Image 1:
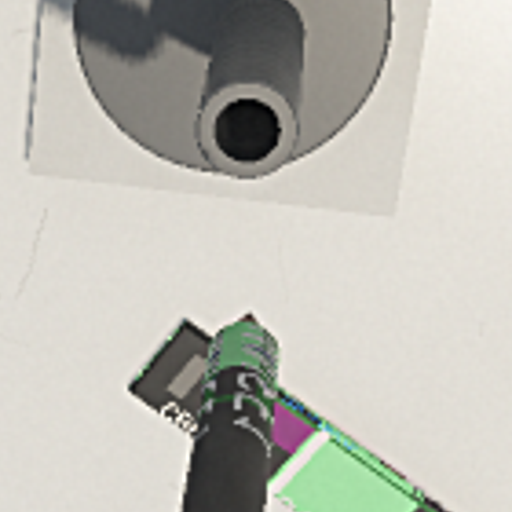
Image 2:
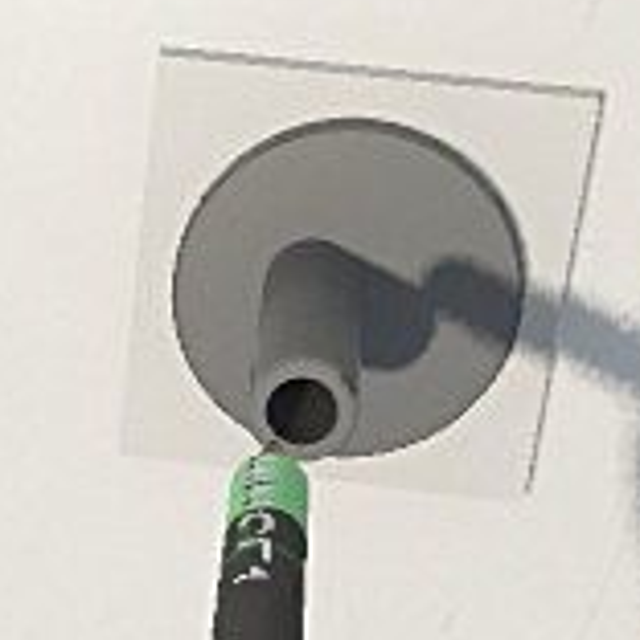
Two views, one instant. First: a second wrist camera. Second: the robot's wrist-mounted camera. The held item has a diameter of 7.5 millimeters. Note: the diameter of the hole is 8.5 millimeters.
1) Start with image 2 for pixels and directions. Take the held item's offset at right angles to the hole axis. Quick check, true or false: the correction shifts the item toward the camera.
False
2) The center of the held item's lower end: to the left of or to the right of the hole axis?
left
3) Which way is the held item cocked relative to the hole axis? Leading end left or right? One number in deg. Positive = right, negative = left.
-1
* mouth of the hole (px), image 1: [247, 130]
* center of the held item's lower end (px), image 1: [249, 315]
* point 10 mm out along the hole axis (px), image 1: [243, 154]
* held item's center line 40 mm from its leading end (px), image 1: [229, 466]
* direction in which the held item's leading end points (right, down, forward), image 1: [0.18, -0.40, 0.90]
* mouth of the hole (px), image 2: [301, 411]
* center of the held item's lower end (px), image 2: [273, 443]
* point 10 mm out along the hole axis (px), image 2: [299, 442]
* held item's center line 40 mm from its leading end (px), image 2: [258, 625]
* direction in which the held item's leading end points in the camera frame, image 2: [0.15, -0.44, 0.88]
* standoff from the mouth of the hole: 36.9 mm
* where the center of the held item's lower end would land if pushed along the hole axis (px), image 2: [286, 326]
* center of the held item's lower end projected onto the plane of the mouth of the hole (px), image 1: [260, 208]
